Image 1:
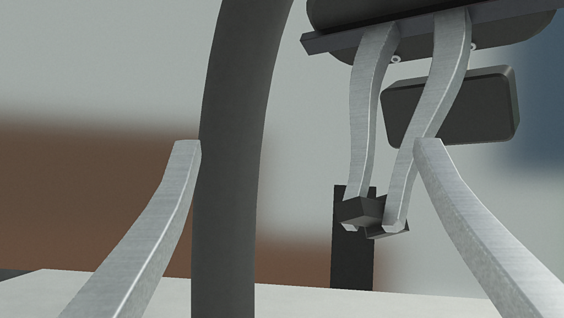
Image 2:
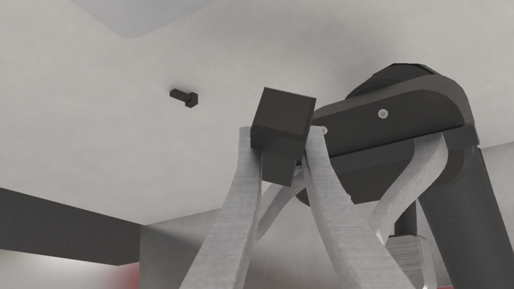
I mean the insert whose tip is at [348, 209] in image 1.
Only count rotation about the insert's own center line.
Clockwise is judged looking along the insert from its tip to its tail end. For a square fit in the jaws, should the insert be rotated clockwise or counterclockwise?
Clockwise

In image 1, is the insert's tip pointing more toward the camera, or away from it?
Toward

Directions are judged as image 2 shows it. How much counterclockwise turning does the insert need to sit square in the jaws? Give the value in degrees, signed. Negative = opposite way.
16

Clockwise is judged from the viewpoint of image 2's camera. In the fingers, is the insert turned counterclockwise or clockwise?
Clockwise

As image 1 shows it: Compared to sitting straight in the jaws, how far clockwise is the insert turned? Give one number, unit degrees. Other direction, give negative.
-16
